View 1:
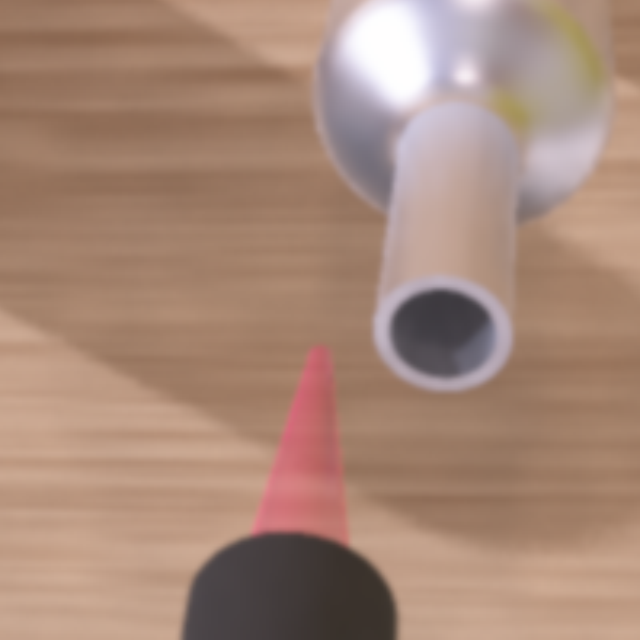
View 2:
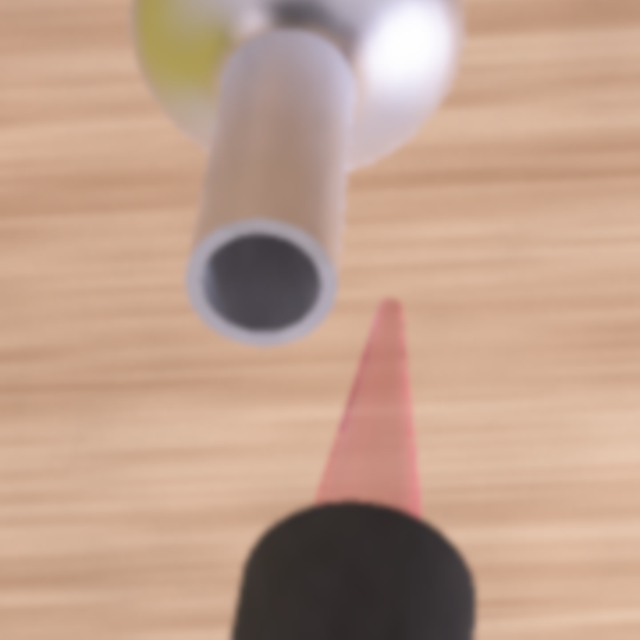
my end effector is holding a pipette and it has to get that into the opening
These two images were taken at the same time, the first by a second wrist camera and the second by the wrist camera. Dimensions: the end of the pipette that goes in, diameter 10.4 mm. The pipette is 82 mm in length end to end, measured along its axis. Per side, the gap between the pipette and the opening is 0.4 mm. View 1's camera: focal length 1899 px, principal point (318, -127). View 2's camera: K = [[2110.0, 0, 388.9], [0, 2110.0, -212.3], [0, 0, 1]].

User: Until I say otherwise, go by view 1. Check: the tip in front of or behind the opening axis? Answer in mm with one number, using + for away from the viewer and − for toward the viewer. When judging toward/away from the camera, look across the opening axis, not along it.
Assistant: +1.7
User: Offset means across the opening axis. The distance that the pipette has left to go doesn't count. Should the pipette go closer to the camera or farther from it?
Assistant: Closer
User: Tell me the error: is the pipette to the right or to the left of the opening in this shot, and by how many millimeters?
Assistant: To the left, 11.9 millimeters
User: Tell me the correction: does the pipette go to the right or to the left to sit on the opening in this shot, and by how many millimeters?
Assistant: To the right, 11.9 millimeters
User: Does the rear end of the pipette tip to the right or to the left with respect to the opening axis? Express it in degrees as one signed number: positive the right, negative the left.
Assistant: +2
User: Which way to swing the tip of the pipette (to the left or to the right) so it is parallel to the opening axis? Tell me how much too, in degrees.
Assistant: right, 2°
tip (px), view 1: (320, 354)
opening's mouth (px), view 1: (442, 333)
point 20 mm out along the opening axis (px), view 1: (431, 465)
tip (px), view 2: (390, 306)
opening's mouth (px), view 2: (261, 283)
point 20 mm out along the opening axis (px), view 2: (241, 427)
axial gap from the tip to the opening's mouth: 3.9 mm
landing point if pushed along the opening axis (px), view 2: (391, 280)
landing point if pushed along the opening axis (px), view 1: (325, 330)
